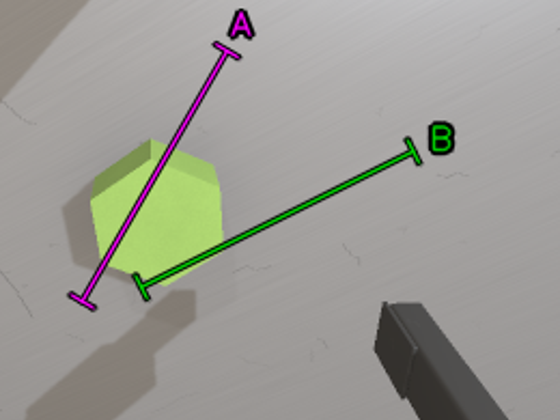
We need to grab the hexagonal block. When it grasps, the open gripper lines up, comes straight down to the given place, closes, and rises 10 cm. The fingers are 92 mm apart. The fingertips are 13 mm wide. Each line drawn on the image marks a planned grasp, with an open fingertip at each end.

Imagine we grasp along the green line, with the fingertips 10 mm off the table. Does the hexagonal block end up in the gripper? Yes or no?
No
